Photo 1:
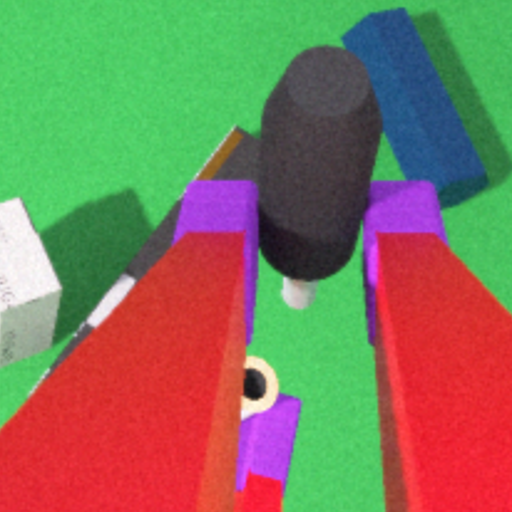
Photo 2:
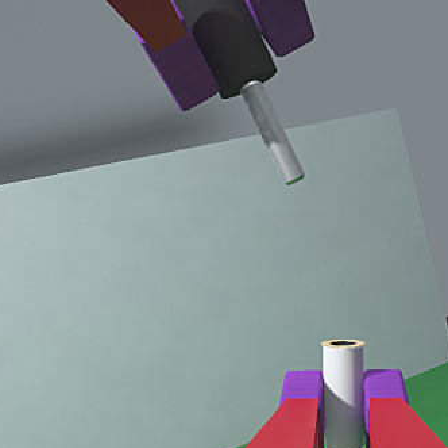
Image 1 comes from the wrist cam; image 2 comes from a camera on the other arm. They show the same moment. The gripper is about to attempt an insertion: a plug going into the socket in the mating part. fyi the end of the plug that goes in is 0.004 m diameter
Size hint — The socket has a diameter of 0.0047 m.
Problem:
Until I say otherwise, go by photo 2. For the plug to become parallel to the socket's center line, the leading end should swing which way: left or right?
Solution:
left
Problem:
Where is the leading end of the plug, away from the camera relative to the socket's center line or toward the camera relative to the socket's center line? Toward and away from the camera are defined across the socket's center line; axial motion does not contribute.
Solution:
away
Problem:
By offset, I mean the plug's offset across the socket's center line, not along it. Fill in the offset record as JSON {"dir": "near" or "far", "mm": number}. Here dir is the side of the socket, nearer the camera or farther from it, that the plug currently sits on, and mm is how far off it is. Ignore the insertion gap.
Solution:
{"dir": "far", "mm": 1.3}
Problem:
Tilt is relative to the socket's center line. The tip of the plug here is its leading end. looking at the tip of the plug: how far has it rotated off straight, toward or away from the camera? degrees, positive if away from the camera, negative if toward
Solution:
+3°
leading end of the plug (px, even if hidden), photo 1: (299,294)
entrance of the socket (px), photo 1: (252,384)
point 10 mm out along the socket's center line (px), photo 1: (285,364)
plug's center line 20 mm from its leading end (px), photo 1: (308,226)
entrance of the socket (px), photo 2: (343,343)
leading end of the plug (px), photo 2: (296,182)
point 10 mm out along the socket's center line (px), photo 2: (342,288)
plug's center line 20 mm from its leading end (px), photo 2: (243,72)
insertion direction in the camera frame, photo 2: [0.02, 0.99, 0.15]
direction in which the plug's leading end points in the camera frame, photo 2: [0.43, 0.88, 0.19]
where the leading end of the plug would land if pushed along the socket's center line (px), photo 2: (300,343)
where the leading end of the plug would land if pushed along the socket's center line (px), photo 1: (203,362)
